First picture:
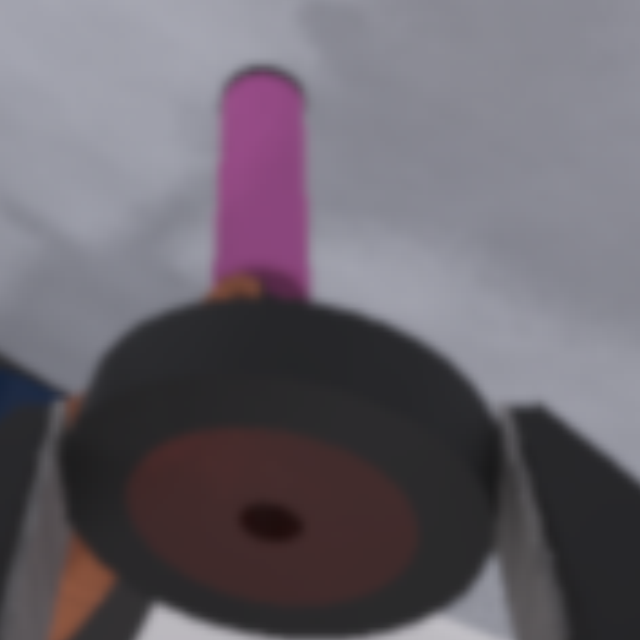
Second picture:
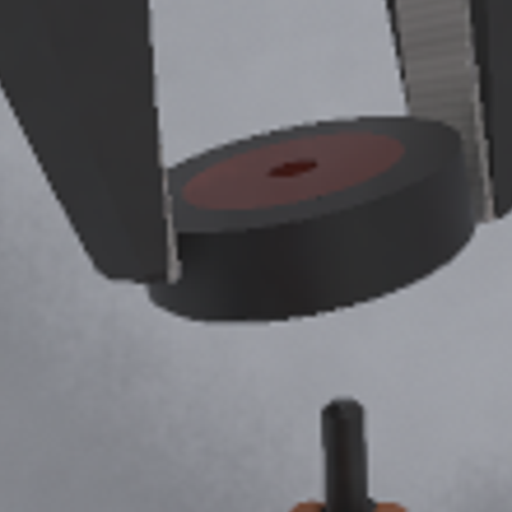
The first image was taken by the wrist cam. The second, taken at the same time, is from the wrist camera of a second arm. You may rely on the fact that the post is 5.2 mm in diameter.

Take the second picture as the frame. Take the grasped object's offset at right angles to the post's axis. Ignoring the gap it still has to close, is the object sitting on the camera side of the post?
No
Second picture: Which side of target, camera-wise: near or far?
Far.
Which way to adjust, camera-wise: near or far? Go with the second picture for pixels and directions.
Near.
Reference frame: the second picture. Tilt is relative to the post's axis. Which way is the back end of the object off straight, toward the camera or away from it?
Toward the camera, by 4°.
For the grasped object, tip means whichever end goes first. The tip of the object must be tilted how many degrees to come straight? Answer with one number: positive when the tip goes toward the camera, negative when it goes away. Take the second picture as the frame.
+4°
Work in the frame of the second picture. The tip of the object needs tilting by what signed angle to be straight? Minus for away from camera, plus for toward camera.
+4°
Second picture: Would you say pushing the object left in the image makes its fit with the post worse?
Yes
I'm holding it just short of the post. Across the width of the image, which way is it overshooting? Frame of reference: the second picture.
To the left.
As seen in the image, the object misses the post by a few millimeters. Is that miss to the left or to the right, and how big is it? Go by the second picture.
To the left, 3.1 mm
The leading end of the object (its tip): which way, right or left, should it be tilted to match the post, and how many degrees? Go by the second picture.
Left, 10°
